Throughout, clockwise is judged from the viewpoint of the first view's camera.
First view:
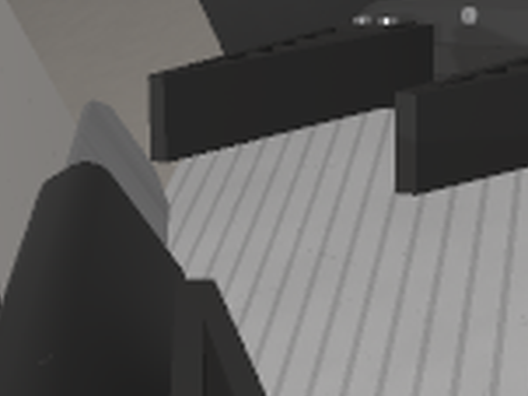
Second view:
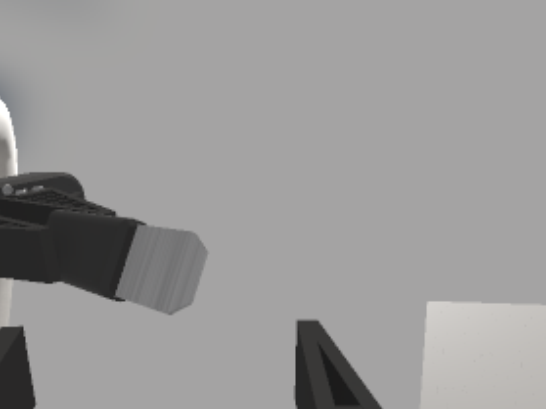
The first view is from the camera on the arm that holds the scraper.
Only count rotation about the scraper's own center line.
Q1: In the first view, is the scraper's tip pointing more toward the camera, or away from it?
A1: Away

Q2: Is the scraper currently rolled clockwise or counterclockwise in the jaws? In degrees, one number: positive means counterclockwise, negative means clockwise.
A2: 32

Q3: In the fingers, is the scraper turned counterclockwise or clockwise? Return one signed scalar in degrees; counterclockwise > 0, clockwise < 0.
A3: 32

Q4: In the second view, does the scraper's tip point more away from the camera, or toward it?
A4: Toward
